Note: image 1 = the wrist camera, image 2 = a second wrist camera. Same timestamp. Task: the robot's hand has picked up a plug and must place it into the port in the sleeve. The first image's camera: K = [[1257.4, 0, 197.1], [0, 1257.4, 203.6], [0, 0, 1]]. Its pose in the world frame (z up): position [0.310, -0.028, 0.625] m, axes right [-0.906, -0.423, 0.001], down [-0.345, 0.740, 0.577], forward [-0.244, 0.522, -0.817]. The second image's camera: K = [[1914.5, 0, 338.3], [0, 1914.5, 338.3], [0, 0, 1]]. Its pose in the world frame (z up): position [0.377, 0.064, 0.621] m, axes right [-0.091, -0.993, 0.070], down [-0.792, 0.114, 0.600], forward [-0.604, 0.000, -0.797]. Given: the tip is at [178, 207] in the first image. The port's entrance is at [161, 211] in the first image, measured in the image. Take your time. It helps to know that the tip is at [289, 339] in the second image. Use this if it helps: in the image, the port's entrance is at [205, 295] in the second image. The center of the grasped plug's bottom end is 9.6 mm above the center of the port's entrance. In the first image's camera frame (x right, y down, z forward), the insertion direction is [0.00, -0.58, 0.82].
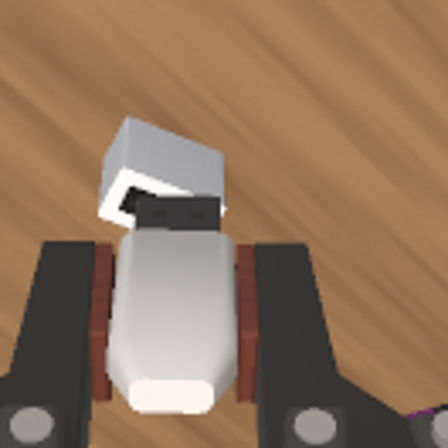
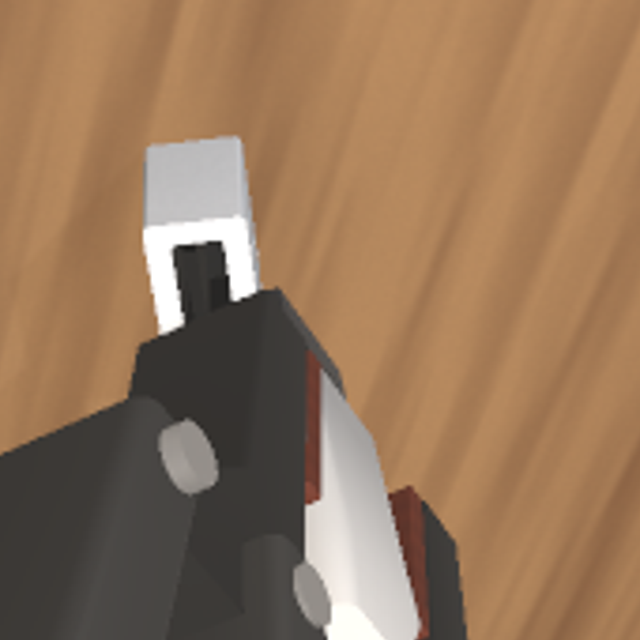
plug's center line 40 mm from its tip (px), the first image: [171, 382]
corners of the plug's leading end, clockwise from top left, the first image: [137, 193], [220, 195], [219, 222], [137, 220]
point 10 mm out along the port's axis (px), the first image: [160, 250]
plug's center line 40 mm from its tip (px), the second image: [348, 626]
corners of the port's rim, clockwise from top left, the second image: [170, 245], [223, 239], [239, 343], [188, 349]
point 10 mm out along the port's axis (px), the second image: [206, 357]
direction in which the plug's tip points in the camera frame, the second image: [-0.14, -0.56, 0.82]
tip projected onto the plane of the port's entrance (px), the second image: [284, 281]
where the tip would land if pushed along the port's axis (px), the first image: [179, 171]
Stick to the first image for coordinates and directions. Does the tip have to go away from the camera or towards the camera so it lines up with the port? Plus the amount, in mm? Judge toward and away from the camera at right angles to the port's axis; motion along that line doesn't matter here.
away, 8 mm
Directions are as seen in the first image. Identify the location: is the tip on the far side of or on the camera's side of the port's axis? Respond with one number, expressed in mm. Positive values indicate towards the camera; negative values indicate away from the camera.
8
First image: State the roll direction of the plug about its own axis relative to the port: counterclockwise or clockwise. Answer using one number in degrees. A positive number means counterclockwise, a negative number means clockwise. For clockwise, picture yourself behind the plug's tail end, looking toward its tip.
24
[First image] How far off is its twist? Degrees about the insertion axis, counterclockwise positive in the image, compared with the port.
+24
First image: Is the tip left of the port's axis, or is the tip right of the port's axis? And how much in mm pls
right, 3 mm
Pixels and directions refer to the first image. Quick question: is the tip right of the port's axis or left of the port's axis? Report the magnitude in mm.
right, 3 mm
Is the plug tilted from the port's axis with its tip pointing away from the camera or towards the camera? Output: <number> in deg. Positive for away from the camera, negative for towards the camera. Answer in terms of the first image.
5
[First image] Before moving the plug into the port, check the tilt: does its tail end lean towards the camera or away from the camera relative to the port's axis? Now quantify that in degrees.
towards, 5°
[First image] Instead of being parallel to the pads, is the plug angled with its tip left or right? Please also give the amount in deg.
right, 1°
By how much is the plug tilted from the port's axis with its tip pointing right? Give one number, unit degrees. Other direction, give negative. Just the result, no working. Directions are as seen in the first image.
1
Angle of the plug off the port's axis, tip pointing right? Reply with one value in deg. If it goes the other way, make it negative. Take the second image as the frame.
-4
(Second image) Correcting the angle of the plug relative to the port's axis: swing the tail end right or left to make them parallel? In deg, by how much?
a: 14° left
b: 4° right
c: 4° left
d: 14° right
c
